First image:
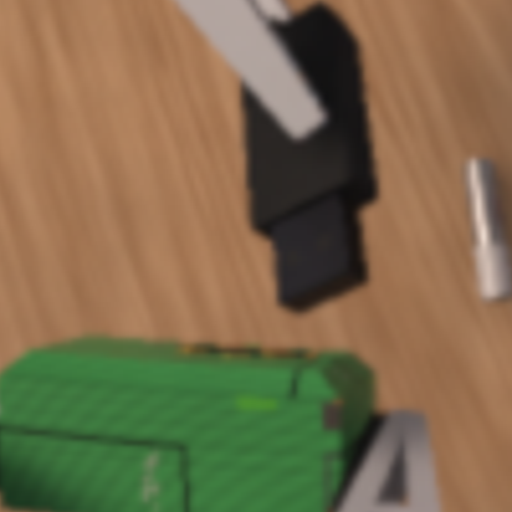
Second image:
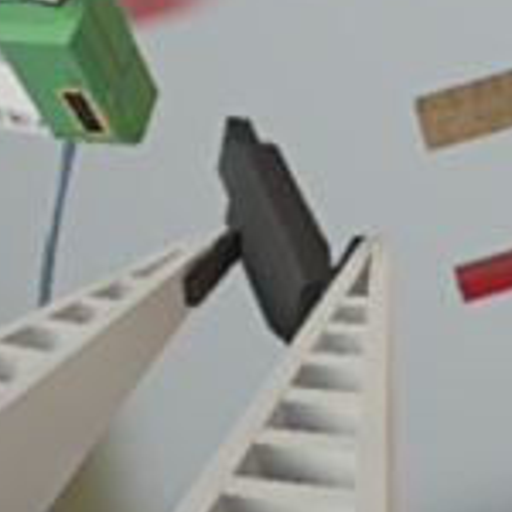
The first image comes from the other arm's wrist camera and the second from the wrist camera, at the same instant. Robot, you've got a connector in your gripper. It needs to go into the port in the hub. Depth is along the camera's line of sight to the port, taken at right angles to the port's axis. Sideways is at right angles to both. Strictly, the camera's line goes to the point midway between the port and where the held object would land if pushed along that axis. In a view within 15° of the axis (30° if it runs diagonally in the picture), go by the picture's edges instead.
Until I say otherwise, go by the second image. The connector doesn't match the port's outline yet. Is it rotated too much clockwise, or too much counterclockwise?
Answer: It's rotated too much clockwise.
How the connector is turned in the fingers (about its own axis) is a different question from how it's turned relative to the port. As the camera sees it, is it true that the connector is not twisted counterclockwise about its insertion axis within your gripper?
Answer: Yes
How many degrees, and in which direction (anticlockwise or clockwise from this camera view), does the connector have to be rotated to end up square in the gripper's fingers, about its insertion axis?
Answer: 22°, anticlockwise
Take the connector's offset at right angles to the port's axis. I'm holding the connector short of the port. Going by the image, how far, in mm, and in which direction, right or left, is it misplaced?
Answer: 28.2 mm, right
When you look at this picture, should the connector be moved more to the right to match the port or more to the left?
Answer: left
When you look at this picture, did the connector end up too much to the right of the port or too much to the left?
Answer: right
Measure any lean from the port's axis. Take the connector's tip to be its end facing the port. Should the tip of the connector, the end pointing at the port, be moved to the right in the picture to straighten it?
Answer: Yes
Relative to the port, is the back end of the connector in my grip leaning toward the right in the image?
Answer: Yes
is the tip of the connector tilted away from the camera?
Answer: yes
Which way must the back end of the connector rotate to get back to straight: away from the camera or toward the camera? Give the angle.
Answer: Away from the camera, 28°
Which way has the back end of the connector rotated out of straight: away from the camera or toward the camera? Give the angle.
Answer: Toward the camera, 28°
